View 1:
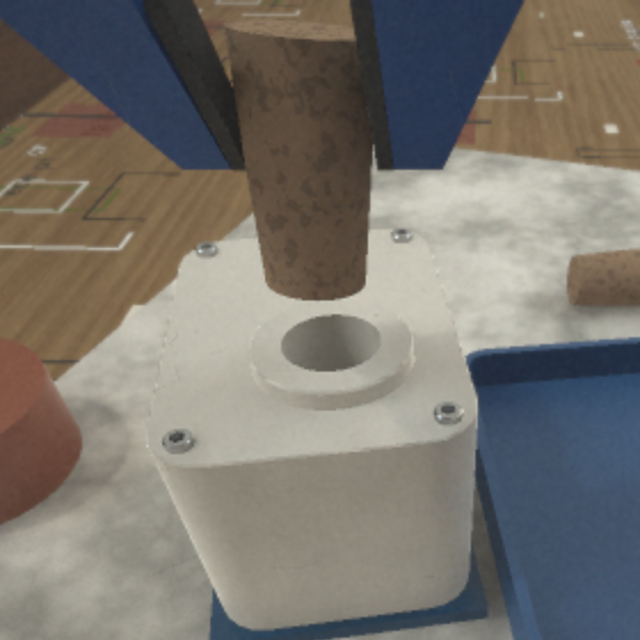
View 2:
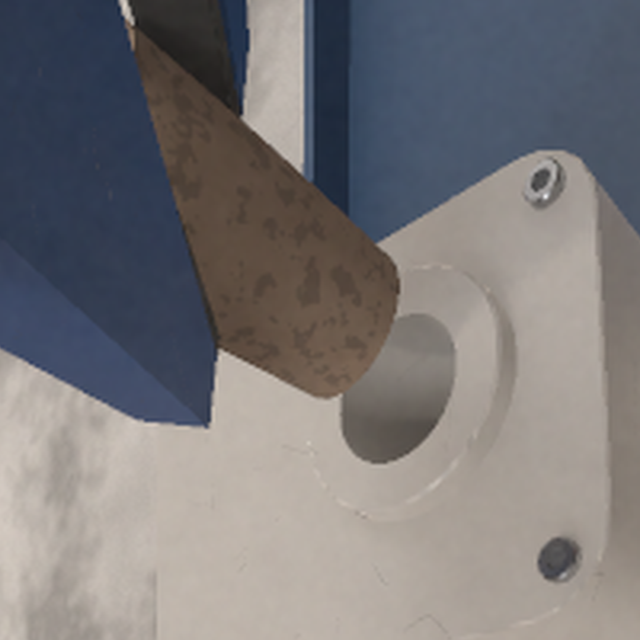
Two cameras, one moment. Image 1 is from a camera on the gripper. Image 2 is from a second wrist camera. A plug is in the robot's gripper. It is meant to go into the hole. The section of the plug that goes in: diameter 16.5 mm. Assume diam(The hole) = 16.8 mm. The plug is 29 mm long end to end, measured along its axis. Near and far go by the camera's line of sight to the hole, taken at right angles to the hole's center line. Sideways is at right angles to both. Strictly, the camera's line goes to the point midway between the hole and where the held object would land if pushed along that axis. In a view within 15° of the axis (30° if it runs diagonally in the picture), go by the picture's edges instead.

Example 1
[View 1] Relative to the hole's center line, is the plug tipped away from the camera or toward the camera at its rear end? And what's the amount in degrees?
Away, 6°
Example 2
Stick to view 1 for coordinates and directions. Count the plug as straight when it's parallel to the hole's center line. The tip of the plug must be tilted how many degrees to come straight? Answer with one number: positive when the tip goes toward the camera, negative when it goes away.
-6°
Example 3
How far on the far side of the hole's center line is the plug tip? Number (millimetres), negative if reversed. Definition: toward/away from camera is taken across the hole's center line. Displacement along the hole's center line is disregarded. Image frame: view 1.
-4
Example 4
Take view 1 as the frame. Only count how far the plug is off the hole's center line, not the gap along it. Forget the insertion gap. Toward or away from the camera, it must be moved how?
Away from the camera
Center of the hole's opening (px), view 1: [331, 341]
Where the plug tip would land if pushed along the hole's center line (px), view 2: [423, 382]
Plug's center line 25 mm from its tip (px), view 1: [303, 71]
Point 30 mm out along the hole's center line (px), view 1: [300, 139]
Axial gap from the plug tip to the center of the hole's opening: 13 mm
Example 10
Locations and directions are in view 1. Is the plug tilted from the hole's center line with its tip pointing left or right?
Left
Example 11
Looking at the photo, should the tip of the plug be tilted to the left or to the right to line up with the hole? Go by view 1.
To the right.
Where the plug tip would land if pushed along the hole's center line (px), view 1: [328, 355]
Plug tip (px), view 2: [347, 326]
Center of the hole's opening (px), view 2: [395, 389]
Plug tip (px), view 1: [316, 280]
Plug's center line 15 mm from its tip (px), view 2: [223, 239]
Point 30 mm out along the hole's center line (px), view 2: [185, 244]
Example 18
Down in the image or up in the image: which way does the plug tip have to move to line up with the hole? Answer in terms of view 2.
Down
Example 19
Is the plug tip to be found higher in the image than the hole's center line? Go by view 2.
Yes
